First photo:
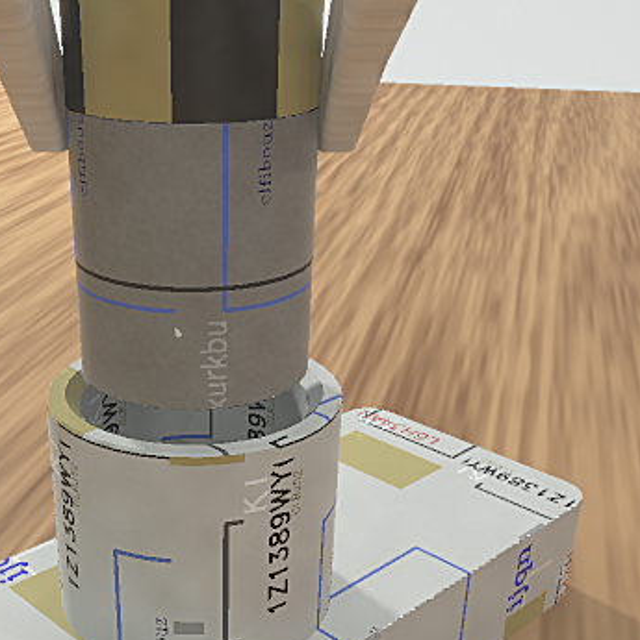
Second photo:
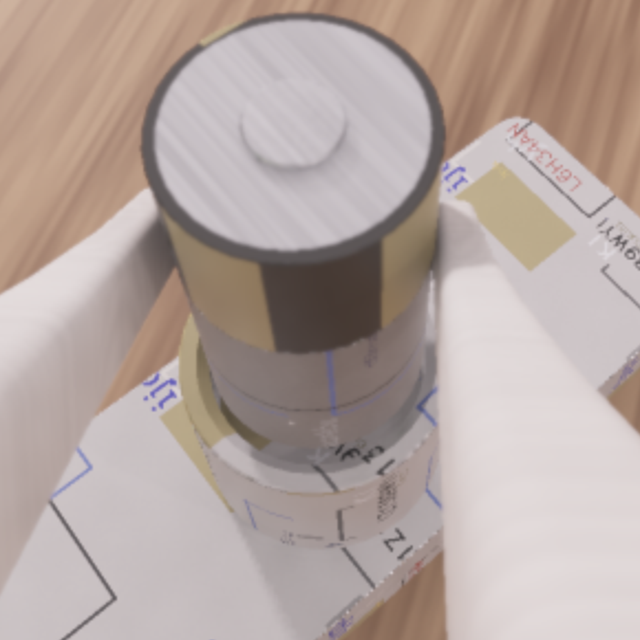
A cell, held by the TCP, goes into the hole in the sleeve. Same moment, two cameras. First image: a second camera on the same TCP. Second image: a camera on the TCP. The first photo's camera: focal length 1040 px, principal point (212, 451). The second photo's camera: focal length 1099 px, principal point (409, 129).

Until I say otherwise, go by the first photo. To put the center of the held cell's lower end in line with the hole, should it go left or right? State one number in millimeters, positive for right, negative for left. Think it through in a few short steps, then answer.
Leading end at (194, 364), hole at (194, 387)
Gap along the axis ≈ 3.6 mm
Pushed straight in, it lands at (195, 387)
Its miss has a component of 0.7 px right
Scale that way ≈ 6.77 px/mm
Offset = 0.7 / 6.77 = 0.1 mm
Final answer: -0.1
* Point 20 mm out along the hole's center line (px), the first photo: (193, 255)
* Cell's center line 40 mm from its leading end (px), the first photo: (192, 77)
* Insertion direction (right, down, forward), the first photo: [0.00, 0.89, 0.46]
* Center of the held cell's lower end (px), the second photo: (317, 343)
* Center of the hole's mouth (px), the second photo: (317, 352)
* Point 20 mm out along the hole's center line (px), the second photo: (311, 299)
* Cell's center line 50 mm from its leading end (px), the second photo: (299, 179)
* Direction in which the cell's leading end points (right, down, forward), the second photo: [-0.03, 0.55, 0.84]
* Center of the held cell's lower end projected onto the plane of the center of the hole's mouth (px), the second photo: (318, 352)
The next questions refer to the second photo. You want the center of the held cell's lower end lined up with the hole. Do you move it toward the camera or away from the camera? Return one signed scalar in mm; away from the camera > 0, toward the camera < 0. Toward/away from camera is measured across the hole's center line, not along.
-0.1
